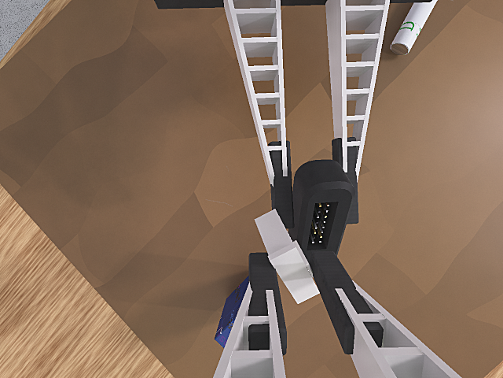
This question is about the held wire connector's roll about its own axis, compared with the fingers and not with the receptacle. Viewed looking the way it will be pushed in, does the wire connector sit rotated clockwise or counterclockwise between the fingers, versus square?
counterclockwise
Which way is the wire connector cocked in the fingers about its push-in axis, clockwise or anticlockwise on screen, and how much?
anticlockwise, 23°
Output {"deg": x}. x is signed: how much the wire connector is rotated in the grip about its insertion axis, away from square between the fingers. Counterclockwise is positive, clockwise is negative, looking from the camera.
{"deg": 23}
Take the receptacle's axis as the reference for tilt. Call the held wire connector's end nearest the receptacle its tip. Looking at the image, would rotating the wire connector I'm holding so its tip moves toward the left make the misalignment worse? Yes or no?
Yes
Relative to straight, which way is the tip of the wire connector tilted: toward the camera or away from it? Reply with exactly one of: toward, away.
away
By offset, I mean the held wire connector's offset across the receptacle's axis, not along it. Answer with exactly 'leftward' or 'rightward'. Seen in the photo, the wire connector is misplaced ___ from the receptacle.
leftward
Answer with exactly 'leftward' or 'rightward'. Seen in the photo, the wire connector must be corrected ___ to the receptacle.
rightward
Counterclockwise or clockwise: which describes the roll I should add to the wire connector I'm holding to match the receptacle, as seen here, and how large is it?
Clockwise, 23°.
